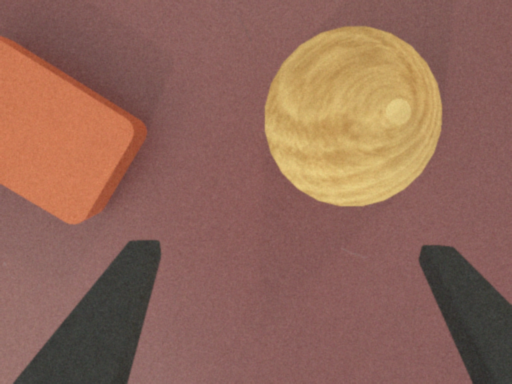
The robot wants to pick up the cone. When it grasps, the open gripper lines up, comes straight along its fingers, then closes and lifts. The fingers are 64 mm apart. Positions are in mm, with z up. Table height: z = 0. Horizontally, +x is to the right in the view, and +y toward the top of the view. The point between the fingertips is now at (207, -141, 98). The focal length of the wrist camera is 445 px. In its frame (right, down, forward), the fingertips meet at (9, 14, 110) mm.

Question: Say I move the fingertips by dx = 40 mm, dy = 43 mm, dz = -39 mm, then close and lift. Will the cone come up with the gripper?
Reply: No.
